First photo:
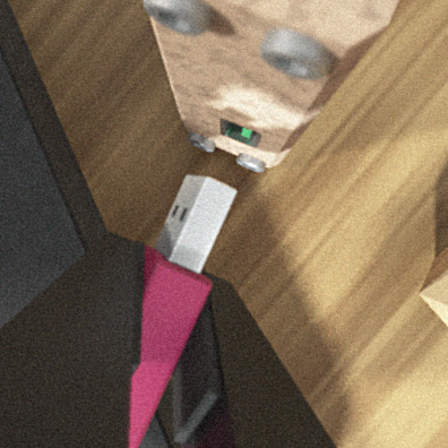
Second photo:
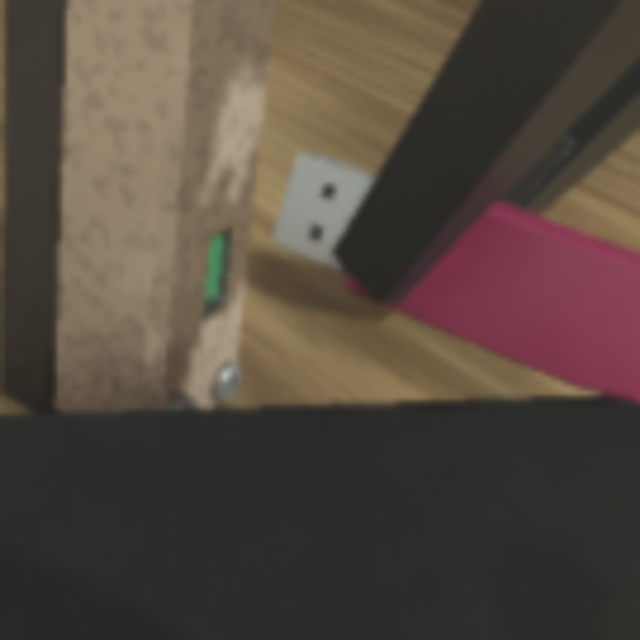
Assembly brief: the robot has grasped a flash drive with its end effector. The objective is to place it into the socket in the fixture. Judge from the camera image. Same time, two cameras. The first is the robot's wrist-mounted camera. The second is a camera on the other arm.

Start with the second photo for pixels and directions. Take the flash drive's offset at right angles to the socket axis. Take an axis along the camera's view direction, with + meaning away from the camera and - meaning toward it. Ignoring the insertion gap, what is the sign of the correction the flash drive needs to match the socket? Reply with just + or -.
+
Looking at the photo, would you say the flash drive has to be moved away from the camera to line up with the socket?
Yes
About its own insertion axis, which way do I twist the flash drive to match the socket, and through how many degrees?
Counterclockwise, through 18 degrees.
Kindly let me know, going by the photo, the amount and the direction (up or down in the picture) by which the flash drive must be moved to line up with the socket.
Down, 13 mm
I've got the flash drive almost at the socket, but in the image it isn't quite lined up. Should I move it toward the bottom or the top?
bottom
